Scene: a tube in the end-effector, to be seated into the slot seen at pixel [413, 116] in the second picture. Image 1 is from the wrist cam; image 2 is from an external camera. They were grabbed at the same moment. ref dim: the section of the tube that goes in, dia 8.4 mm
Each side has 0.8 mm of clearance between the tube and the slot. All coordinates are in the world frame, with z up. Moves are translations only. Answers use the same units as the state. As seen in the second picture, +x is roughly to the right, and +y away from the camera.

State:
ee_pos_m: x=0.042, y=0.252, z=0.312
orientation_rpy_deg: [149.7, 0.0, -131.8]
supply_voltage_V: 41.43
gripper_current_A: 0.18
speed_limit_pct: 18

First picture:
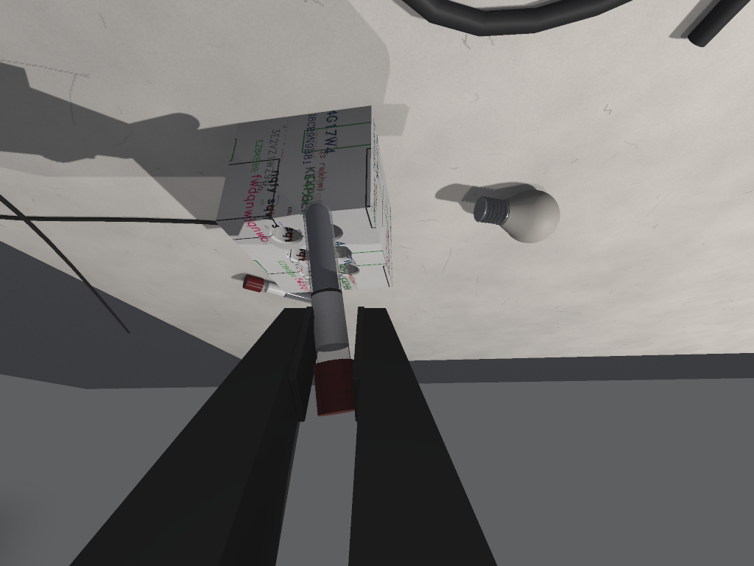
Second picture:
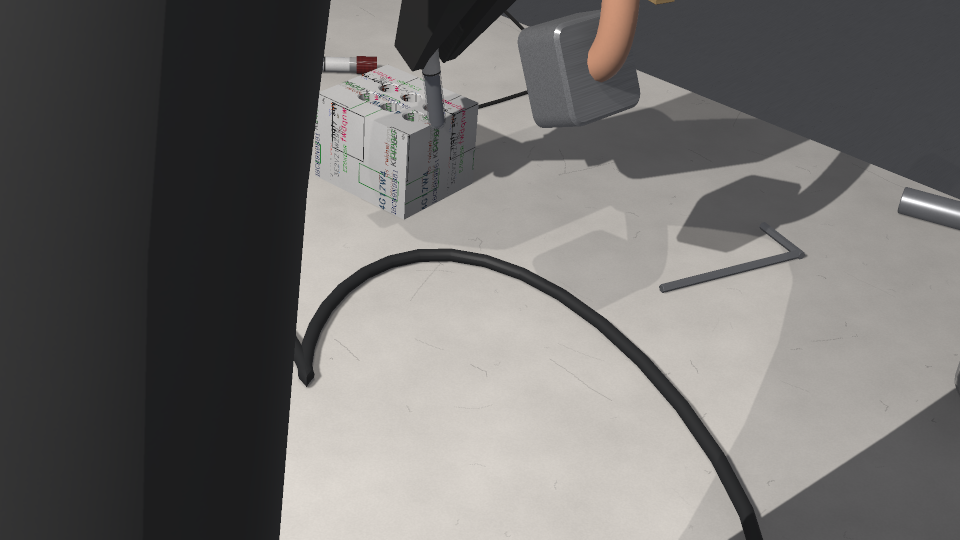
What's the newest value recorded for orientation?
[149.7, 0.0, -131.8]

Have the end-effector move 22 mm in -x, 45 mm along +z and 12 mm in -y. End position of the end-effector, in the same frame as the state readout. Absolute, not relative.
x=0.020, y=0.240, z=0.357
